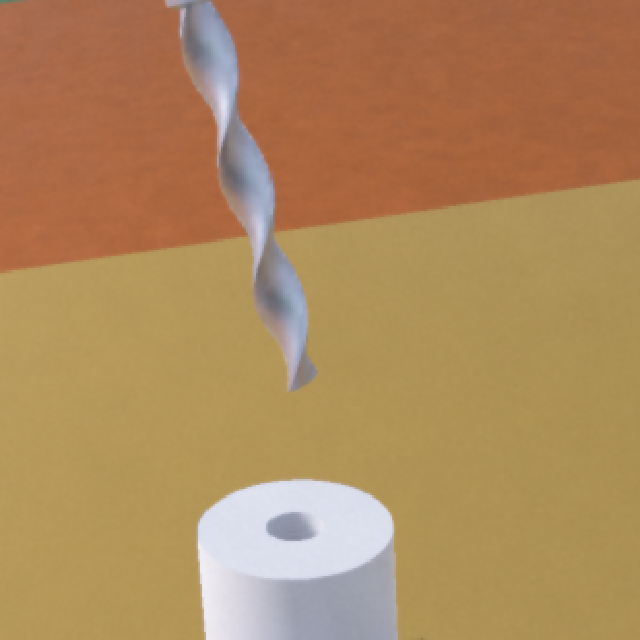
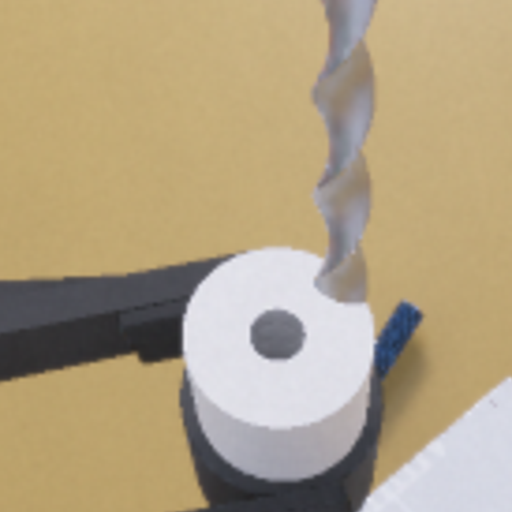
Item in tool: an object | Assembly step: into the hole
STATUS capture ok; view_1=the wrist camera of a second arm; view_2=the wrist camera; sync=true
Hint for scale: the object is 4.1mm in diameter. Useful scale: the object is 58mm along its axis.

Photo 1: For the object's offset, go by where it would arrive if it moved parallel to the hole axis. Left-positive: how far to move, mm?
1.4 mm
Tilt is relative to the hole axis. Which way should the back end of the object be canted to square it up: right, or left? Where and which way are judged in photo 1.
It should be canted right.
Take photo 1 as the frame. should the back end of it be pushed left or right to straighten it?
right
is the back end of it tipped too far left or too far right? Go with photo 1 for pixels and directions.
left
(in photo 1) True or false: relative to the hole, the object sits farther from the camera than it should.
True
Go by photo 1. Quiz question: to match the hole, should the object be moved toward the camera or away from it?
Toward it
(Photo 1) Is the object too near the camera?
No
